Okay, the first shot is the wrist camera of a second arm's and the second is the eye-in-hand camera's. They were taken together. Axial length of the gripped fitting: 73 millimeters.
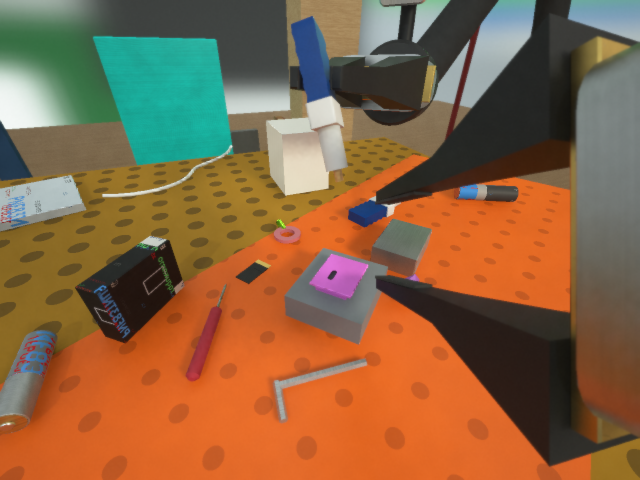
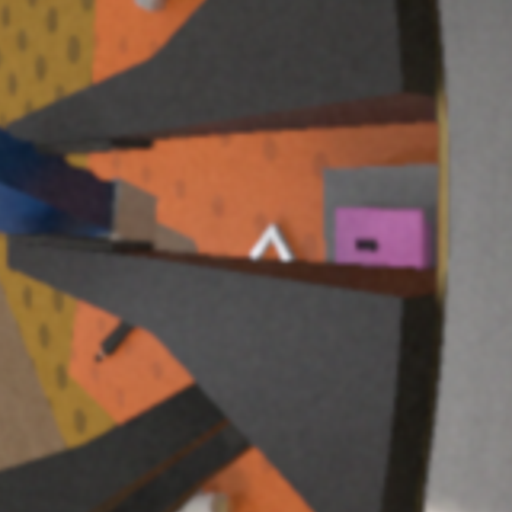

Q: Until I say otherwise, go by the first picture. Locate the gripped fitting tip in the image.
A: [339, 181]
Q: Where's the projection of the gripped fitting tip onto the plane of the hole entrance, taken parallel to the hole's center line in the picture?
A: [334, 273]
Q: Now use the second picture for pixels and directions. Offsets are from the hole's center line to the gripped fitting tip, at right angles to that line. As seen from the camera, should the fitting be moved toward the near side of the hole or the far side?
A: far
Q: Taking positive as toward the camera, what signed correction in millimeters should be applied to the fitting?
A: -1.6 mm
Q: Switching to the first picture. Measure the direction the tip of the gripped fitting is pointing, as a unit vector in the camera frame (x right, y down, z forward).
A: [0.22, 0.95, 0.22]
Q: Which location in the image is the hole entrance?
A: [332, 274]
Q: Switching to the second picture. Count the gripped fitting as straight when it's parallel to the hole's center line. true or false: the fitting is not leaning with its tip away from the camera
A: false
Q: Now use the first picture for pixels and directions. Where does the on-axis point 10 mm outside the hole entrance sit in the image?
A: [333, 263]
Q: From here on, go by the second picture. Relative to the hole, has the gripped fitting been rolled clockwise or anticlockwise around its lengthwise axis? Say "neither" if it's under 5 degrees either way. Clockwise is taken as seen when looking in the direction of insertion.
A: anticlockwise
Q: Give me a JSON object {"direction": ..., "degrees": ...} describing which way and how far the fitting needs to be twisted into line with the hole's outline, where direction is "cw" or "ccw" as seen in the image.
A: {"direction": "cw", "degrees": 15}
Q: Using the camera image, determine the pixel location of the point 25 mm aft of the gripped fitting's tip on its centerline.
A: [120, 236]
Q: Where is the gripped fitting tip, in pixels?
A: [190, 267]
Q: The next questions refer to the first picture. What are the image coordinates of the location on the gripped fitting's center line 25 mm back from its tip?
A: [329, 133]
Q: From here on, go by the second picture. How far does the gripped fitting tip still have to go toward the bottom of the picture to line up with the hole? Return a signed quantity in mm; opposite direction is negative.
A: -0.9
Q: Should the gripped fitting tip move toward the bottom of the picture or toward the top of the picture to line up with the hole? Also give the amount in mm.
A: up, 0.9 mm
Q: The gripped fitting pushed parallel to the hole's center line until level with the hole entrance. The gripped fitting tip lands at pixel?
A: [370, 247]
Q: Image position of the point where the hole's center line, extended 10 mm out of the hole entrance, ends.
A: [343, 247]
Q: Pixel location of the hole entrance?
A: [366, 244]
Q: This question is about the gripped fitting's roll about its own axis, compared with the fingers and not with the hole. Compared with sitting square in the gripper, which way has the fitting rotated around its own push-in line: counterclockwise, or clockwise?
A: It has rotated counterclockwise, by 13 degrees.
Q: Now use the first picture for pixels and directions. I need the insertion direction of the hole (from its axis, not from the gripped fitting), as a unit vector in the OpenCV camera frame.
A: [-0.02, 0.83, 0.56]
